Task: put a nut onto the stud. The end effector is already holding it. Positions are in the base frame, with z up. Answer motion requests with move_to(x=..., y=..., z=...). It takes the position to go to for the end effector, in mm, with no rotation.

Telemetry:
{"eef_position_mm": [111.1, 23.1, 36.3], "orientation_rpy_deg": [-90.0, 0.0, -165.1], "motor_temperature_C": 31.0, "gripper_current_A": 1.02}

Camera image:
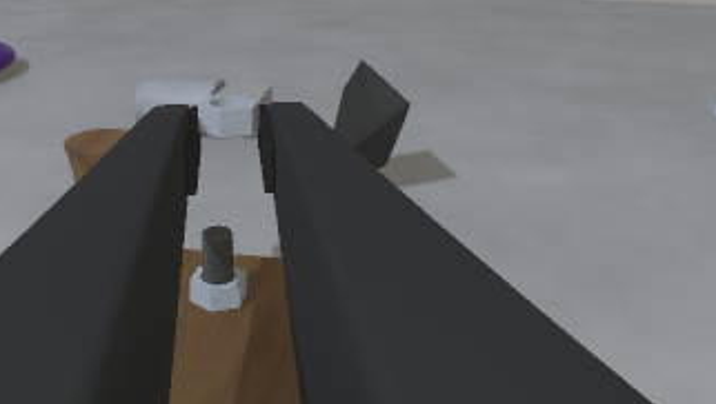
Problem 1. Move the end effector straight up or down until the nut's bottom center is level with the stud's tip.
move_to(x=111.1, y=23.1, z=16.3)
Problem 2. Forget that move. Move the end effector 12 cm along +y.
move_to(x=111.1, y=143.1, z=36.3)
